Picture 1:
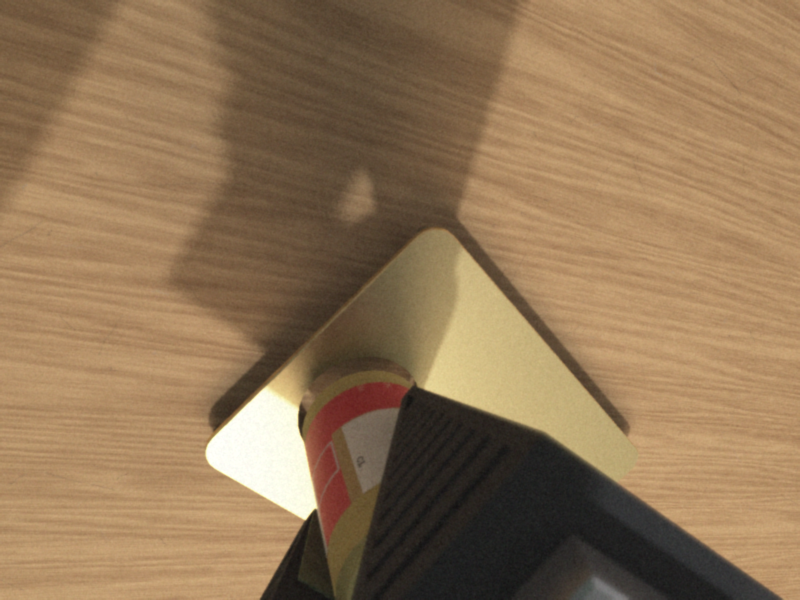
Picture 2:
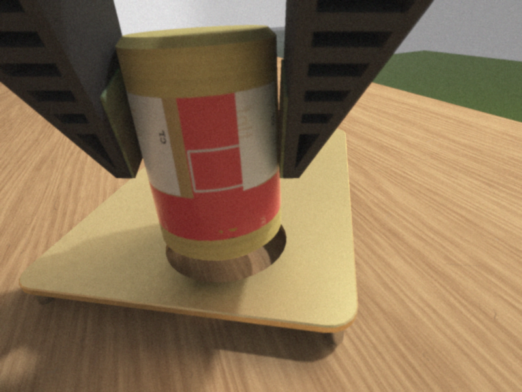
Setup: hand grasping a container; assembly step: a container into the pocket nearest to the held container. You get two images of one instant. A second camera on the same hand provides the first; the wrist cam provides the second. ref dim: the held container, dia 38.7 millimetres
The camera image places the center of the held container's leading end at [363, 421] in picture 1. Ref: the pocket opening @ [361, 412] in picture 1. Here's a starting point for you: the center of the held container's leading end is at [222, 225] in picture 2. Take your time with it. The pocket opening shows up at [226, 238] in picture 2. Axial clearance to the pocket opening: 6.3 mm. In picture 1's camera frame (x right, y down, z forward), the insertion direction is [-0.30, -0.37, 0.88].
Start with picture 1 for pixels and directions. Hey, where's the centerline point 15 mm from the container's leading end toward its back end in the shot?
[375, 451]
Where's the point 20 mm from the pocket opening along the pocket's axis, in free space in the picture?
[376, 451]
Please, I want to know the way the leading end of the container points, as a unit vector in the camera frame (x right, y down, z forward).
[-0.30, -0.37, 0.88]
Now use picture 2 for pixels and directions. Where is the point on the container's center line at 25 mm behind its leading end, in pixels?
[213, 155]
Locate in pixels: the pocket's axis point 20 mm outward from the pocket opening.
[220, 187]
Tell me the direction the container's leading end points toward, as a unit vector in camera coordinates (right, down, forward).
[0.05, 0.87, 0.50]
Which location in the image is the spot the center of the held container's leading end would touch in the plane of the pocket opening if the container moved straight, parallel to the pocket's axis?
[224, 240]
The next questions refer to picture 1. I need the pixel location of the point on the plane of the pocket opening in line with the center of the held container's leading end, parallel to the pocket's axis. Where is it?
[359, 410]
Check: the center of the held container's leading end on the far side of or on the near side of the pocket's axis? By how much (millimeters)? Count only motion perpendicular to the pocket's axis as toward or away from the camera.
Near side, 1.2 mm
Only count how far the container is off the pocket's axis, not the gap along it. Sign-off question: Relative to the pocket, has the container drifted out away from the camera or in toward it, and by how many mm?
In toward the camera, 1.2 mm
